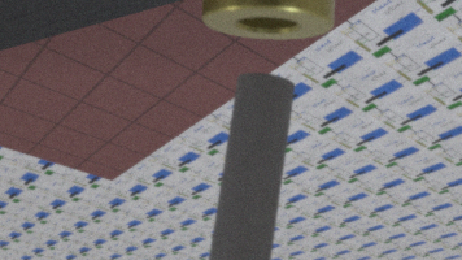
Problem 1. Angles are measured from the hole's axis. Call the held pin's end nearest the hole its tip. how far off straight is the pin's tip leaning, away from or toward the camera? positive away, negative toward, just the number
+9.8°
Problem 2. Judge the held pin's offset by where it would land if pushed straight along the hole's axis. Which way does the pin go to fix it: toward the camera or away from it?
Toward the camera, 2 mm.
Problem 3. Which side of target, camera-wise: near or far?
Far.
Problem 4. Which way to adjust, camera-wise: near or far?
Near.
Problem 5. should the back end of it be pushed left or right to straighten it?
right
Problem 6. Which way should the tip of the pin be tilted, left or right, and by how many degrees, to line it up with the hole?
Left, 6.0 degrees
